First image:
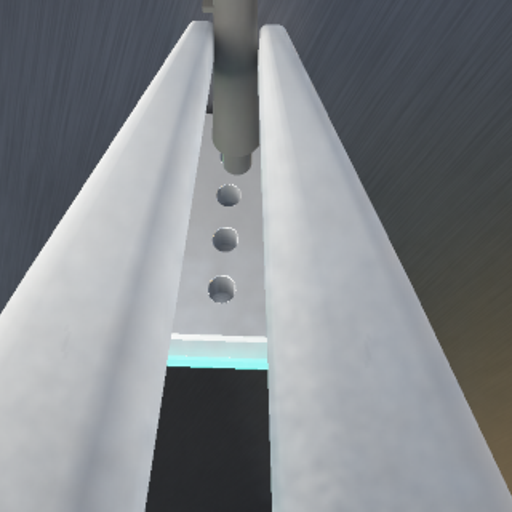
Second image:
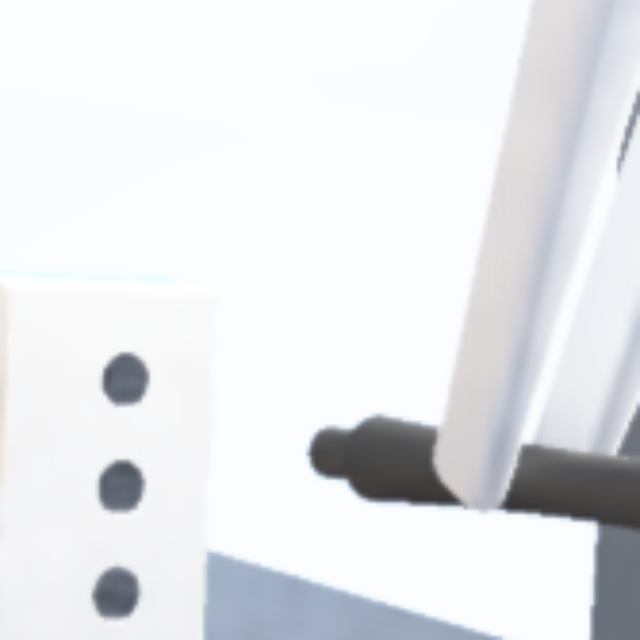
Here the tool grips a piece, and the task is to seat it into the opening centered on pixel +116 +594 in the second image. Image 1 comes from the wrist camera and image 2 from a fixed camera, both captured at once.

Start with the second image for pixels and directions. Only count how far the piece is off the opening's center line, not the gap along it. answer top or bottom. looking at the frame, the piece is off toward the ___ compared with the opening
top

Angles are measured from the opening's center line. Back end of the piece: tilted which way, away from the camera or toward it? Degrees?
Away from the camera, 2°

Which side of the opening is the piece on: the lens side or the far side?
the lens side
